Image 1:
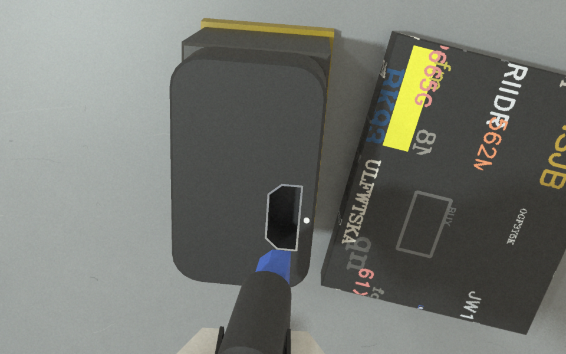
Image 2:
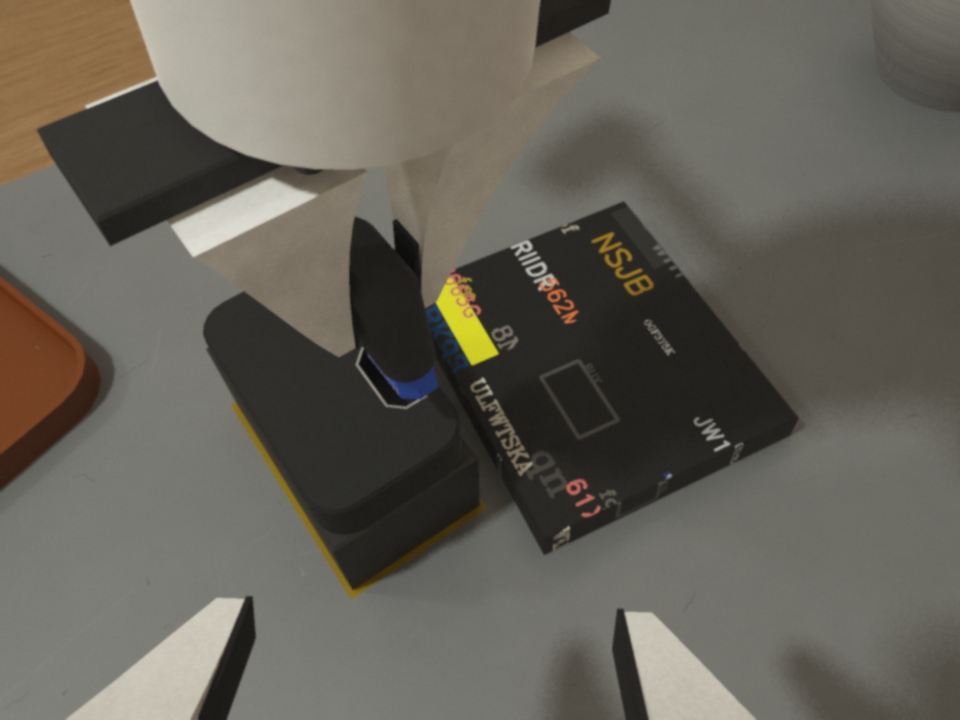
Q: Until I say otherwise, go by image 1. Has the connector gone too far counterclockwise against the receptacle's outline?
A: Yes
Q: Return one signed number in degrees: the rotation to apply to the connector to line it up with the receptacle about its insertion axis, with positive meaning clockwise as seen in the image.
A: 2
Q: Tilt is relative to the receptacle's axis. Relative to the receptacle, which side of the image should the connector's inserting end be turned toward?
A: Left
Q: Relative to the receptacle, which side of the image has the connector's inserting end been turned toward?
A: Right
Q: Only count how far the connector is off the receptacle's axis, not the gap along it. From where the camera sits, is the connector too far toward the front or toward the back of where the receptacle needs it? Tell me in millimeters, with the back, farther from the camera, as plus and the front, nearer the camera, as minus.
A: +11 mm
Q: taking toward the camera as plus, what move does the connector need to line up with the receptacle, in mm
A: +11 mm
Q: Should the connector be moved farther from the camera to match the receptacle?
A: No
